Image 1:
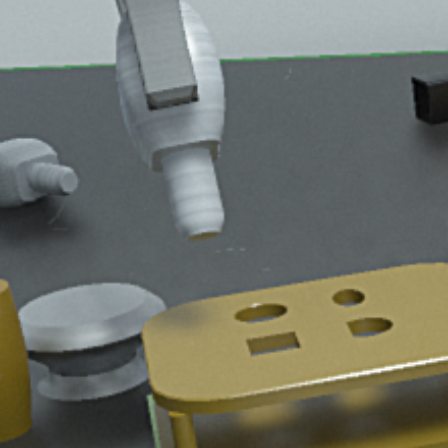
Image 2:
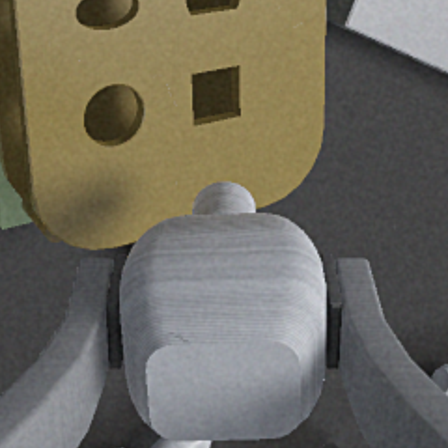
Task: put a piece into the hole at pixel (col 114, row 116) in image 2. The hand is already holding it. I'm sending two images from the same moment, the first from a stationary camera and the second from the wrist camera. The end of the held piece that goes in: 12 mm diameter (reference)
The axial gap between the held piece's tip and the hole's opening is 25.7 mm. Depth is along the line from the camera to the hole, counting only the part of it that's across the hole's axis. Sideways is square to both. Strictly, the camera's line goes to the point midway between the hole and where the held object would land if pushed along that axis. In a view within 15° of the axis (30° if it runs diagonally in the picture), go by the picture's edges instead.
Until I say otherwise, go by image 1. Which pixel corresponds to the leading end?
x=203, y=236

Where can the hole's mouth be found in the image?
x=260, y=312

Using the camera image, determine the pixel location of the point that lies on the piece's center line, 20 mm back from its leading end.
x=186, y=158

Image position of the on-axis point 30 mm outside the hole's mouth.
x=244, y=199

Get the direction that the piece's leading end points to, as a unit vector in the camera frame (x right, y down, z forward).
[0.24, 0.95, -0.18]

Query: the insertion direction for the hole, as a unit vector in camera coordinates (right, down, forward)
[0.09, 0.95, 0.31]

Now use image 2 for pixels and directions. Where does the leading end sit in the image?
x=224, y=200

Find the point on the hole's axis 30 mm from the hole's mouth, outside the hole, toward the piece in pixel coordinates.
x=179, y=163

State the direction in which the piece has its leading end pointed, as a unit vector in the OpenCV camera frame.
[0.00, -0.36, 0.93]

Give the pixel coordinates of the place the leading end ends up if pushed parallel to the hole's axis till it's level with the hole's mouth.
x=166, y=157

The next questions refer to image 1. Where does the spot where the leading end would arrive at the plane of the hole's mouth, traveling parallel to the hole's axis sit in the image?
x=218, y=334

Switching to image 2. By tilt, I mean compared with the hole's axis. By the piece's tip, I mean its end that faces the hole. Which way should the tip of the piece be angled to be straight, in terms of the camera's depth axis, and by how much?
Toward the camera, 20°

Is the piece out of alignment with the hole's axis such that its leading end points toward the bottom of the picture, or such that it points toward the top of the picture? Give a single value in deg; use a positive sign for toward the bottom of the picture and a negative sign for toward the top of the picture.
-22

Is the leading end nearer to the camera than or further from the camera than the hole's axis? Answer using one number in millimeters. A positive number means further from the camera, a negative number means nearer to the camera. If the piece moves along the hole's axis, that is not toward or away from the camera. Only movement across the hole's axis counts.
+16

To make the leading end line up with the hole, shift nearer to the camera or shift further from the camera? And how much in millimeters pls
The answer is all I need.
16 mm nearer

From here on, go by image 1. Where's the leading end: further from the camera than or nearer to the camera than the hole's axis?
nearer

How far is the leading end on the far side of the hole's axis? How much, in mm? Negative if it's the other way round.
-12

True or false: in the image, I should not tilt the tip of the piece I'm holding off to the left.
False

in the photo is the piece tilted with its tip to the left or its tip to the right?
right
